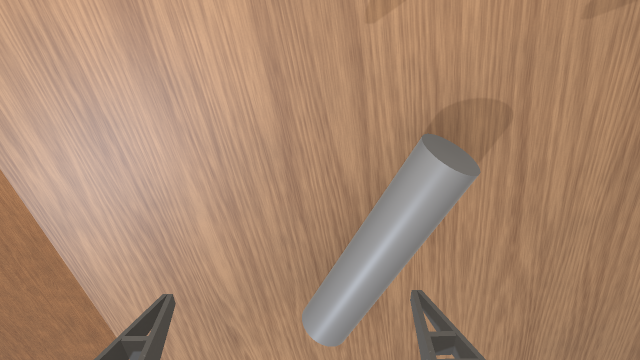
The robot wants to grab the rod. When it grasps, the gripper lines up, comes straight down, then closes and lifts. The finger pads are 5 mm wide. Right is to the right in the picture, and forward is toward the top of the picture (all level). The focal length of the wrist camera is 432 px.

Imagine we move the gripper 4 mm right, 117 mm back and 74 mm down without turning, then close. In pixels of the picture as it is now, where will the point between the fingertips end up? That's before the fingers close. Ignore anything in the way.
[312, 329]

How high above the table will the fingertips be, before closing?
22 mm

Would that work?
No.
